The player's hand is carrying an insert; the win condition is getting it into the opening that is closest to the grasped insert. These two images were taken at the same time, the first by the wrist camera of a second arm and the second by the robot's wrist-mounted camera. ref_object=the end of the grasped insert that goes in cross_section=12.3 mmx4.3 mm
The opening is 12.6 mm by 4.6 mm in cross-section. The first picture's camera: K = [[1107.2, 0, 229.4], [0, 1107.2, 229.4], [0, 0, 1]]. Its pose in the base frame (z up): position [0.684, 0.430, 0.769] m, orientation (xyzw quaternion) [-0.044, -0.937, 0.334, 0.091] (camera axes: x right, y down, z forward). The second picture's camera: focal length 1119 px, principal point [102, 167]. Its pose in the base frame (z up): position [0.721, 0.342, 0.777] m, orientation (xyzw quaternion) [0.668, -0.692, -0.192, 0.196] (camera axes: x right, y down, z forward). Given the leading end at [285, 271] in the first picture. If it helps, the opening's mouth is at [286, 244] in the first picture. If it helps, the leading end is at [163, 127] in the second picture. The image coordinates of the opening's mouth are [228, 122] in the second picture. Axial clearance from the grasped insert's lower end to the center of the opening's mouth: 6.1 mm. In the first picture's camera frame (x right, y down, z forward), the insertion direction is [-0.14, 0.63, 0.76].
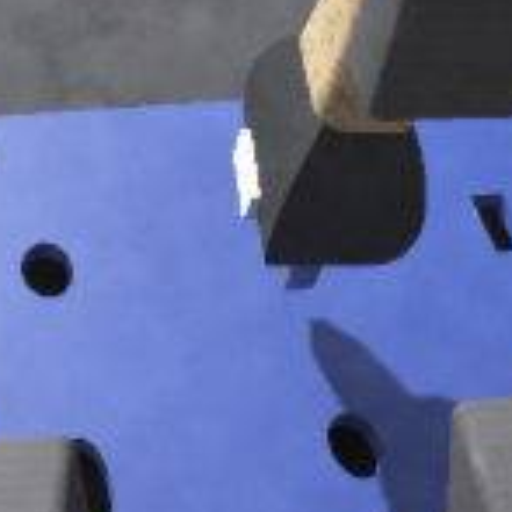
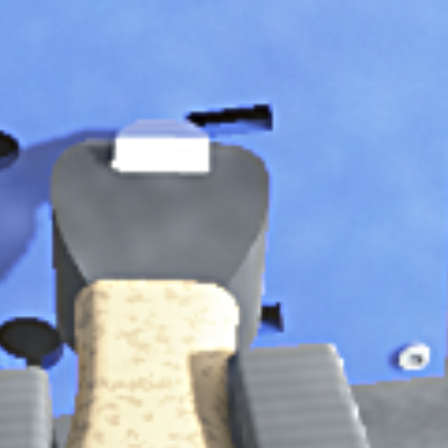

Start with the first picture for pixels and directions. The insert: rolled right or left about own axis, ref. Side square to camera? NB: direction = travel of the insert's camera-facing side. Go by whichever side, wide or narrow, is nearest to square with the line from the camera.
right
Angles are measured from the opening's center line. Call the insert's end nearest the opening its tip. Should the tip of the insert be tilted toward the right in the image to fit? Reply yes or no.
yes
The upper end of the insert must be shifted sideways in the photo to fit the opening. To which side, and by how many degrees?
Left, 2°
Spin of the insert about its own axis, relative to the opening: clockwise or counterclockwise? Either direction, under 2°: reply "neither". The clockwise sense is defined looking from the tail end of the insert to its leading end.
clockwise
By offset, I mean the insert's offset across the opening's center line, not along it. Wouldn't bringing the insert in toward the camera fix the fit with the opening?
No
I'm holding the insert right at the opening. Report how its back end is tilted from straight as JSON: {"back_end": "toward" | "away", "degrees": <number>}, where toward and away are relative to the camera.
{"back_end": "toward", "degrees": 4}
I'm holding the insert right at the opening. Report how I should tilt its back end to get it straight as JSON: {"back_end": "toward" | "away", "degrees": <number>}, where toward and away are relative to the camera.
{"back_end": "away", "degrees": 4}
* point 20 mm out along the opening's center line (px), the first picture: [310, 159]
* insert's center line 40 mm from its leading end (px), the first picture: [353, 92]
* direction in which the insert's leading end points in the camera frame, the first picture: [-0.16, 0.57, 0.81]
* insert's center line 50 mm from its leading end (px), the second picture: [153, 373]
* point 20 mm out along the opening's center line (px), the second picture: [245, 197]
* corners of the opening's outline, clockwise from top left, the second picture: [184, 113], [271, 103], [272, 130], [187, 140]
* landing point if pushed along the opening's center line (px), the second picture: [161, 106]
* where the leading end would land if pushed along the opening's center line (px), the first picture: [278, 295]
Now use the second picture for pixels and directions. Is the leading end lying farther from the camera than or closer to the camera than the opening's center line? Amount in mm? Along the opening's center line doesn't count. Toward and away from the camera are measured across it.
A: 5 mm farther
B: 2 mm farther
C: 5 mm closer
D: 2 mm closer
C
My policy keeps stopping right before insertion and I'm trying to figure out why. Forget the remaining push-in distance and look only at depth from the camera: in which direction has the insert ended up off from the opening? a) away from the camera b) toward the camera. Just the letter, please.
b
